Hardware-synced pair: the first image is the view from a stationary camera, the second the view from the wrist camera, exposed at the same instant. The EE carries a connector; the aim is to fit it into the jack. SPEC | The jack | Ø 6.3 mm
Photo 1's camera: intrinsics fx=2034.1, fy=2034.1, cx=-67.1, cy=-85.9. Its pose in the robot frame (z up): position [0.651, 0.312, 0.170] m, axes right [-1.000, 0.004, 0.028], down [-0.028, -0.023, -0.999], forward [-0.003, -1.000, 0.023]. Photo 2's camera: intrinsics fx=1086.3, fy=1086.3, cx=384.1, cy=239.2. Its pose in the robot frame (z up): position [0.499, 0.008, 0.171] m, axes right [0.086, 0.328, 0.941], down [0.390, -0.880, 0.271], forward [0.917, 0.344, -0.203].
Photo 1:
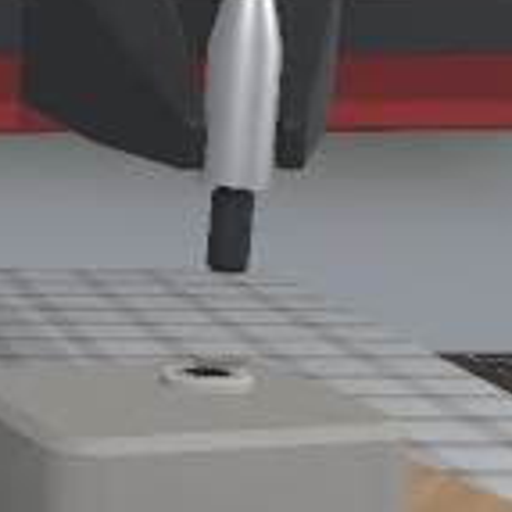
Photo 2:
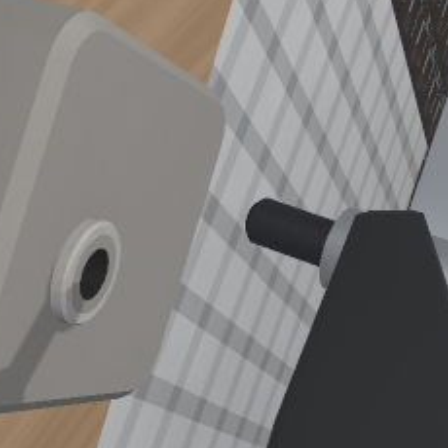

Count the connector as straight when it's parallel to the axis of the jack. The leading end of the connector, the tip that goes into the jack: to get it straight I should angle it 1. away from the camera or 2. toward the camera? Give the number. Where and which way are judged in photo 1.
1
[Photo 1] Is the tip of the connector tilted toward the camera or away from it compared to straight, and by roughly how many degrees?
Toward the camera, 5°
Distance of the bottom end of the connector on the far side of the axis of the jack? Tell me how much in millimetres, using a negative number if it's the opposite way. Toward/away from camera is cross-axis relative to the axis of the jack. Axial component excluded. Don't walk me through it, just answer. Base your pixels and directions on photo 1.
-11.6
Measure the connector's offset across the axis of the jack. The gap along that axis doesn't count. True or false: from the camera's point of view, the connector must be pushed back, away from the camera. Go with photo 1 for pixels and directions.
True
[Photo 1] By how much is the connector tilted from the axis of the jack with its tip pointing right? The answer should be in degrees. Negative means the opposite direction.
-3
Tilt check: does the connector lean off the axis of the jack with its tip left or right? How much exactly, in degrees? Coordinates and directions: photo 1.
Left, 3°
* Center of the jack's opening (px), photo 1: (206, 372)
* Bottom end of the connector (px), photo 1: (226, 272)
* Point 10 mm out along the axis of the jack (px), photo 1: (208, 298)
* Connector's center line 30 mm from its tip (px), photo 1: (245, 41)
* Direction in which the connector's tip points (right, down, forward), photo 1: [-0.10, 0.99, -0.10]
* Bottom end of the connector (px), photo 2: (253, 218)
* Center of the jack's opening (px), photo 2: (94, 274)
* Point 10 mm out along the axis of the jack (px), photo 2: (172, 298)
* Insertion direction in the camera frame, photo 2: [-0.94, -0.27, 0.20]
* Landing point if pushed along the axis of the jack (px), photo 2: (134, 183)
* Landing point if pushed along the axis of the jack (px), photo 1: (223, 390)
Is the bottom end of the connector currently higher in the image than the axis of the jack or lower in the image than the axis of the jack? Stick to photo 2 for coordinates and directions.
Higher
